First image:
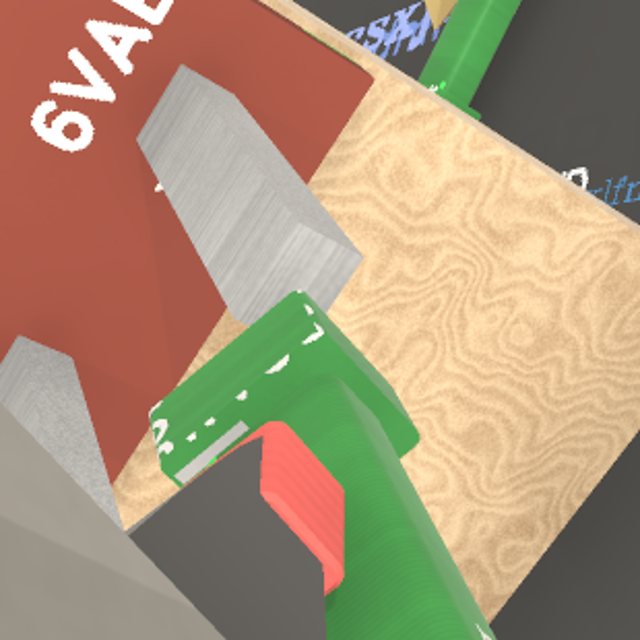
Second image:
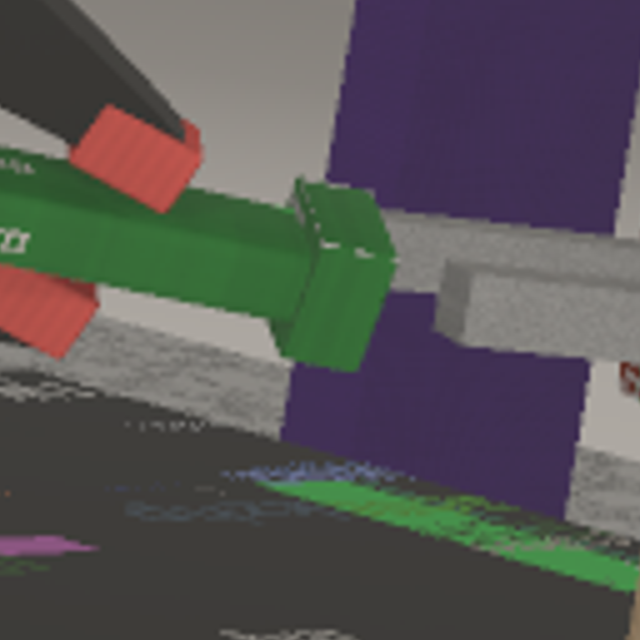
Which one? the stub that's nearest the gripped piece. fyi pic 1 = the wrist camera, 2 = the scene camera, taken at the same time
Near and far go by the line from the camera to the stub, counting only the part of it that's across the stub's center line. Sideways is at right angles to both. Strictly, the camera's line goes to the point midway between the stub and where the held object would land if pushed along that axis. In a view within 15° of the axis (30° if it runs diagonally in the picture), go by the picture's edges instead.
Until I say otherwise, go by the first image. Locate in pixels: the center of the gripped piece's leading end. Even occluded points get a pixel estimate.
[273, 402]
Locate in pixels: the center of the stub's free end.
[299, 287]
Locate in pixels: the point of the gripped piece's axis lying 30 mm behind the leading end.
[340, 567]
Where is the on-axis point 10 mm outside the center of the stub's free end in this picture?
[327, 329]
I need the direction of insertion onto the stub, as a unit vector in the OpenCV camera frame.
[-0.32, -0.48, 0.82]
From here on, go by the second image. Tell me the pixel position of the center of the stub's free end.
[453, 301]
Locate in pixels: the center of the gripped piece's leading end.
[364, 281]
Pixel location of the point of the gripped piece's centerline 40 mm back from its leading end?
[69, 219]
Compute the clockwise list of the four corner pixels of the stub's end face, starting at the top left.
[445, 258], [473, 274], [461, 345], [433, 328]
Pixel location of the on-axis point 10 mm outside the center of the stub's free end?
[379, 293]
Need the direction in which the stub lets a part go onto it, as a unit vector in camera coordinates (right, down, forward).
[0.90, 0.17, 0.41]
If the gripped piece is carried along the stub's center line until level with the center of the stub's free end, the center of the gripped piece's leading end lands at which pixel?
[431, 289]
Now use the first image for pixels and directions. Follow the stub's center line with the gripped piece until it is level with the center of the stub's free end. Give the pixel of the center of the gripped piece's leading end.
[251, 360]
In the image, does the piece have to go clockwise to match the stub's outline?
No.
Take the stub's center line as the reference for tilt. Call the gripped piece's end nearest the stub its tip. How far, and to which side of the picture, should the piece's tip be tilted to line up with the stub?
3° to the left
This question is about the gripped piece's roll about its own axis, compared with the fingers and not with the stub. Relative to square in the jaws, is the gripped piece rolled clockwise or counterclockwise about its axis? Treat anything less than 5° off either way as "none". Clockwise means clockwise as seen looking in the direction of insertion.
none
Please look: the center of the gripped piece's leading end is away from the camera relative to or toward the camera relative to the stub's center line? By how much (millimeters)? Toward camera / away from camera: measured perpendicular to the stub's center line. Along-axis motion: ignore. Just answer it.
away, 5 mm
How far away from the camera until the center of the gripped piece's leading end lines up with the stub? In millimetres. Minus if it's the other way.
-5
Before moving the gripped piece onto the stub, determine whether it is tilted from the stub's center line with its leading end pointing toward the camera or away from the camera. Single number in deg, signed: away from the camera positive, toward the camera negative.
5
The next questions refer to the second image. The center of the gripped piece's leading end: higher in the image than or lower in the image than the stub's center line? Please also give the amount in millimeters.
higher, 1 mm
